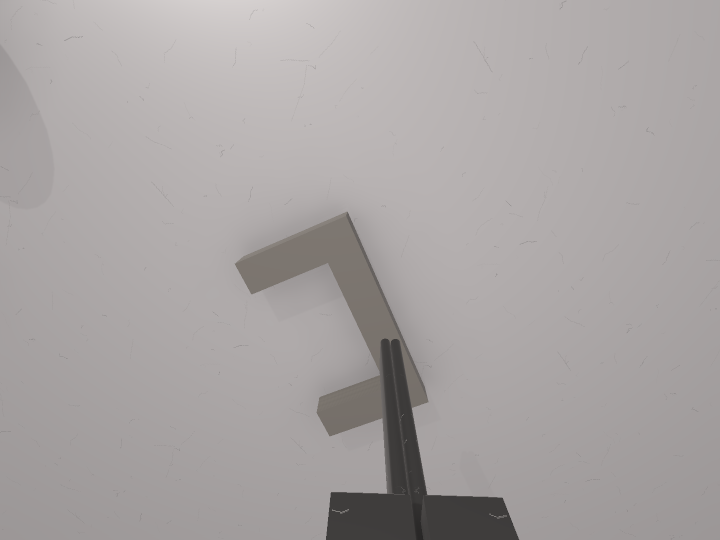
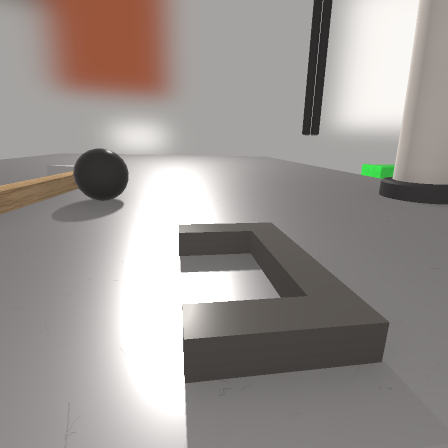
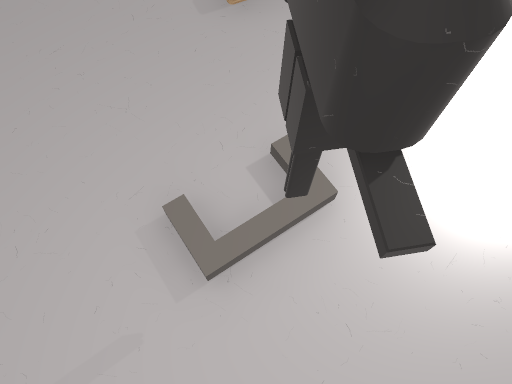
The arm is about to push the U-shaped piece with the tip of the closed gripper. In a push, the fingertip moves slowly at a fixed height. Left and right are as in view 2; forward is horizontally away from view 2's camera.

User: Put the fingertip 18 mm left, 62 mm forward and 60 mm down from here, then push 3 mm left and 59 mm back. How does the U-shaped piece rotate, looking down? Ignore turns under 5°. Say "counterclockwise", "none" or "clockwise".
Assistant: none
